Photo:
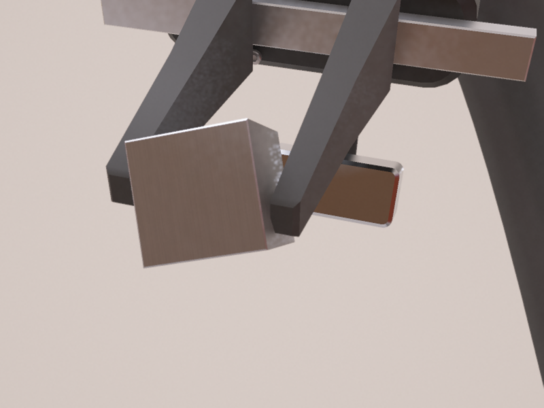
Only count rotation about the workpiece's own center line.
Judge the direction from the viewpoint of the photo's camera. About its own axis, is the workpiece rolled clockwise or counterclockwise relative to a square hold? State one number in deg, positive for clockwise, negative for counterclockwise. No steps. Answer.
-19
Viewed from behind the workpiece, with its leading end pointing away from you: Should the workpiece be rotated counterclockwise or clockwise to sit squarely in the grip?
Counterclockwise
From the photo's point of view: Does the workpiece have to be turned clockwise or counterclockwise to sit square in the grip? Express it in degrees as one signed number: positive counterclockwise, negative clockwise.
-19
